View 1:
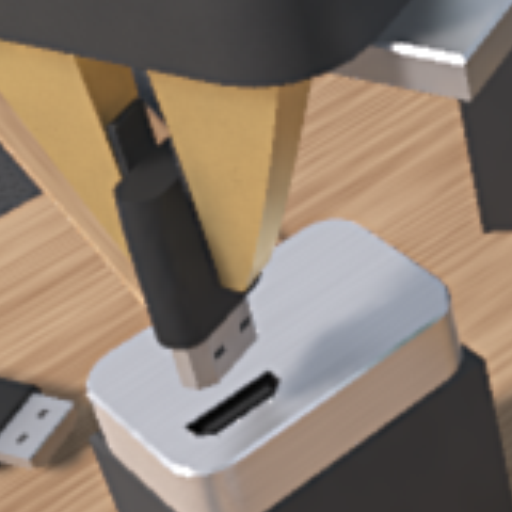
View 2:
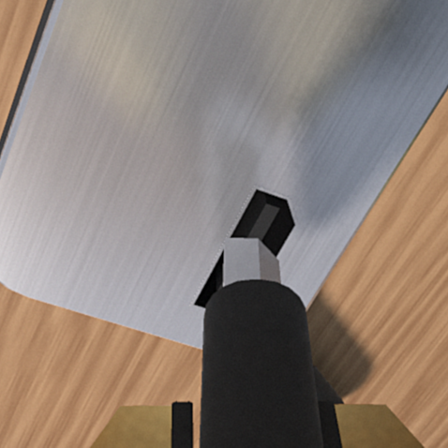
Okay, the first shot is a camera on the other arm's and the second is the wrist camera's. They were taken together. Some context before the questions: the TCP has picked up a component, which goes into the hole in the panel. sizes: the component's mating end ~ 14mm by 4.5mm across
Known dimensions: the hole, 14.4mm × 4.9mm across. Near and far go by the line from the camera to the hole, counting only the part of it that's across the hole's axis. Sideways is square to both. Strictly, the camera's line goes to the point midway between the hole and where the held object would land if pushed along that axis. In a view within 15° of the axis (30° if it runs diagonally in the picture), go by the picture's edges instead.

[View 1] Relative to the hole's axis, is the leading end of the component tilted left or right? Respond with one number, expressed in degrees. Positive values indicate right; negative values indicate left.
-1
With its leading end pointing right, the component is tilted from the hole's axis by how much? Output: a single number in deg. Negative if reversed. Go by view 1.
-1
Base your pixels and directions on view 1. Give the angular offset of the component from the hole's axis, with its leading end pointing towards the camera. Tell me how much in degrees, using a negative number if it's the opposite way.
5
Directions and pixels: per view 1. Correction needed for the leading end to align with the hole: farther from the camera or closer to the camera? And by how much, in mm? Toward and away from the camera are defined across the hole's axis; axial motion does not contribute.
1.1 mm closer
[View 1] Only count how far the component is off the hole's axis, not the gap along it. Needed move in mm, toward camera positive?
1.1 mm
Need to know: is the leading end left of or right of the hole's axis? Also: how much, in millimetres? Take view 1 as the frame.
0.5 mm right
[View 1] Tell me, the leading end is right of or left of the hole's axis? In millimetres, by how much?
0.5 mm right
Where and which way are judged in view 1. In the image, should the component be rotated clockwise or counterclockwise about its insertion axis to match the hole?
clockwise
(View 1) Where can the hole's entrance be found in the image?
(236, 406)
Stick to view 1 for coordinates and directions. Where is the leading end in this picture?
(225, 358)
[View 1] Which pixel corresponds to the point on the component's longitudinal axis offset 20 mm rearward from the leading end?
(192, 243)
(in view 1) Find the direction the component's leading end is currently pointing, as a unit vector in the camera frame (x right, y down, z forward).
[0.08, 0.82, 0.56]
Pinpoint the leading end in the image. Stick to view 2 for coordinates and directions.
(249, 306)
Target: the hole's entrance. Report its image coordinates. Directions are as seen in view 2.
(247, 257)
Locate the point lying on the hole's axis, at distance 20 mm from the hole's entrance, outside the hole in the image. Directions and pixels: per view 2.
(263, 422)
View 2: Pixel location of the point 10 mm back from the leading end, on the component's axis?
(252, 387)
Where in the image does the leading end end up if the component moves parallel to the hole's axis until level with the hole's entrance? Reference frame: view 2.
(243, 247)
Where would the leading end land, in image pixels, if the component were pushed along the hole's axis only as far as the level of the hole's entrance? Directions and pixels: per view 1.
(238, 400)
